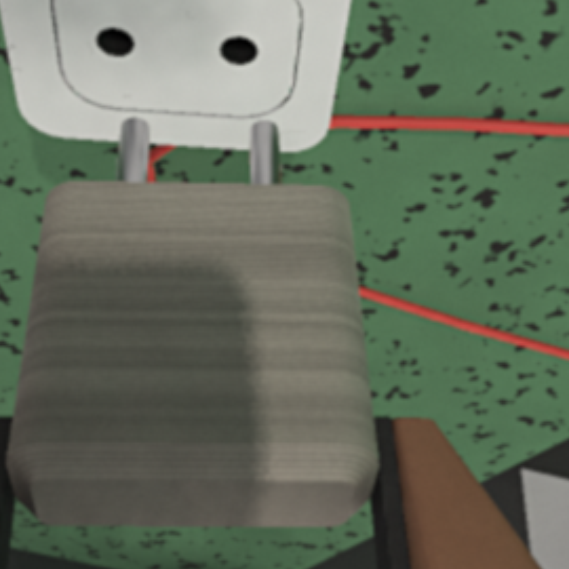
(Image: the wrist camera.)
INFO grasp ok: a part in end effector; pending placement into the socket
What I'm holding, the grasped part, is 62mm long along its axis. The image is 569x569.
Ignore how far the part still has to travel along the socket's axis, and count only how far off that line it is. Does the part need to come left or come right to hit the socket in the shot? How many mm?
Left, 4.6 mm
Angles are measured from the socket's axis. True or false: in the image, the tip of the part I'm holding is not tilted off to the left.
False
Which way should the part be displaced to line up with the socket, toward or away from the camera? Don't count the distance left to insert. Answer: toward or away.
toward
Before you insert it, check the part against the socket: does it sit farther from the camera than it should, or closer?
Farther
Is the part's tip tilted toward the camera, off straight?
No.
